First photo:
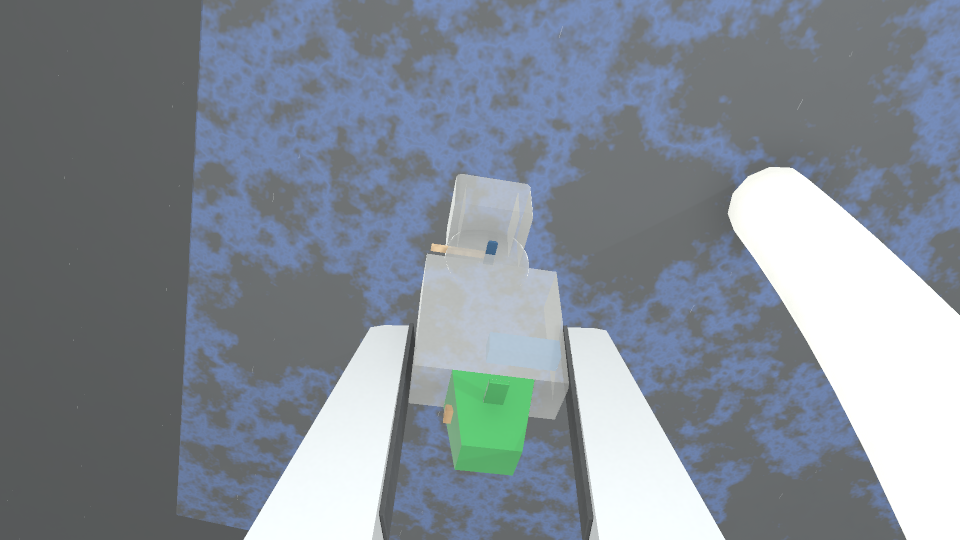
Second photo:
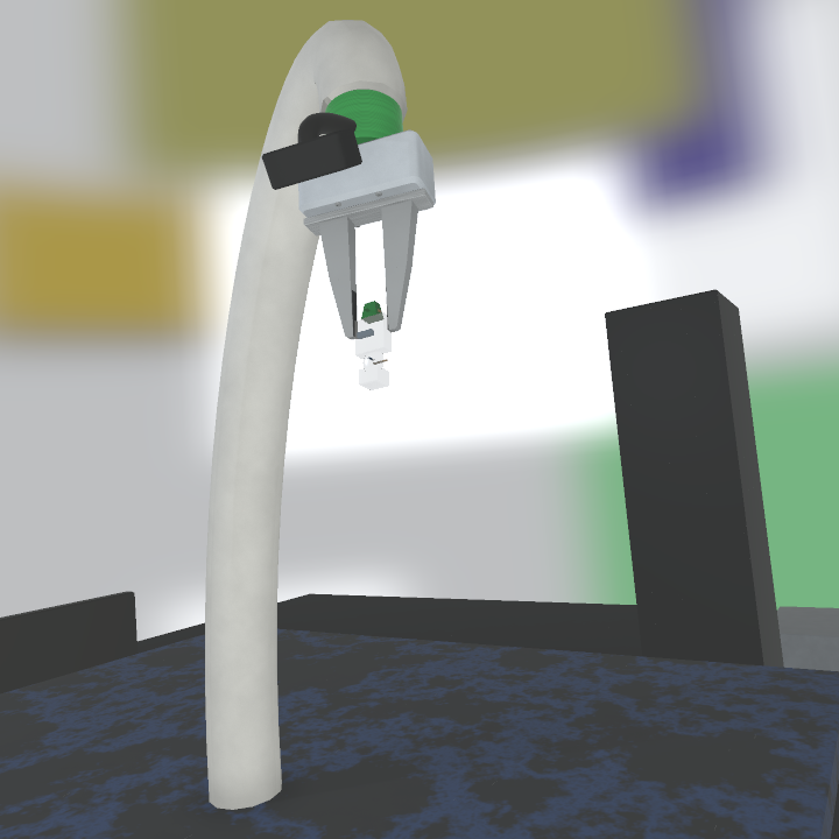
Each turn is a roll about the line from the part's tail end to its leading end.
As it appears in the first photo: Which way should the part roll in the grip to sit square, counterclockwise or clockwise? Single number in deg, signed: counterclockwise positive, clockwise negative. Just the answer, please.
10
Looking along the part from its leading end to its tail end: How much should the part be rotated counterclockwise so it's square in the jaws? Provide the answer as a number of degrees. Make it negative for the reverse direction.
-10
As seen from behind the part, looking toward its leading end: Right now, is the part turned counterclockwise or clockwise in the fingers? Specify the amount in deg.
Clockwise, 10 degrees
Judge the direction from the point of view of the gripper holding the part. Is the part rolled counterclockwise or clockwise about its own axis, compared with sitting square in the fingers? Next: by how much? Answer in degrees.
Clockwise, 10 degrees
